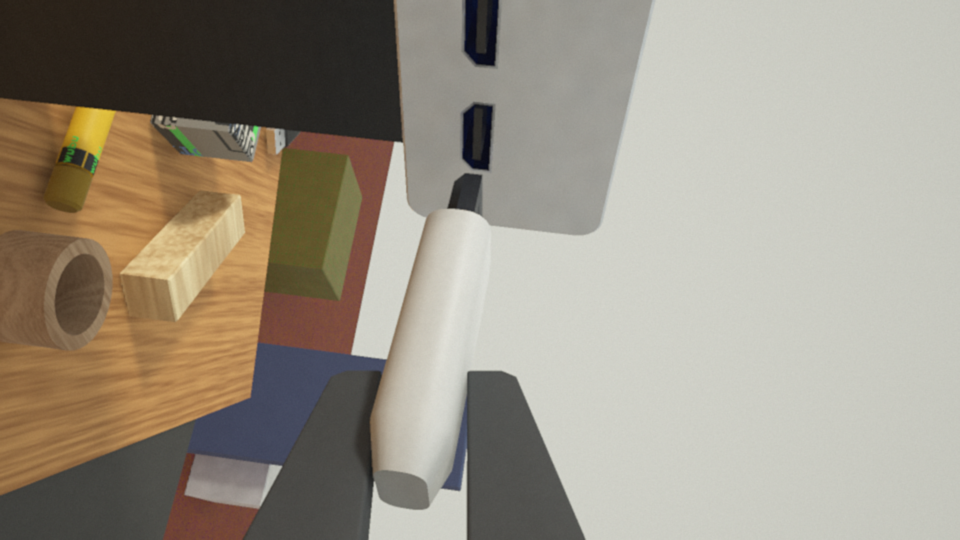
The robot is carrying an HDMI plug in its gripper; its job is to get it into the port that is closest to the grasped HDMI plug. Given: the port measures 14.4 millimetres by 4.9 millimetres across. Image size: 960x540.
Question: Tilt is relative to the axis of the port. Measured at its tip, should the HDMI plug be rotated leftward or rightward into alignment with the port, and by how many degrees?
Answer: Leftward, 2°

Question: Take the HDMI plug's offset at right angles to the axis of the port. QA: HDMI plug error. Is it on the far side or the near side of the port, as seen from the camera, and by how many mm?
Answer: Far side, 2.7 mm

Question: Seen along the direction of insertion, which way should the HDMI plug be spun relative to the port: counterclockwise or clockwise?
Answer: It should be spun clockwise.

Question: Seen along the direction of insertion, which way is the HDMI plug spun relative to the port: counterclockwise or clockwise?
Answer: It's spun counterclockwise.

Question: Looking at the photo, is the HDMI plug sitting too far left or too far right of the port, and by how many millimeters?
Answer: Too far right, 0.8 mm

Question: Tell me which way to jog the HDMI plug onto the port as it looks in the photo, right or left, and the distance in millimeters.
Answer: Left, 0.8 millimeters
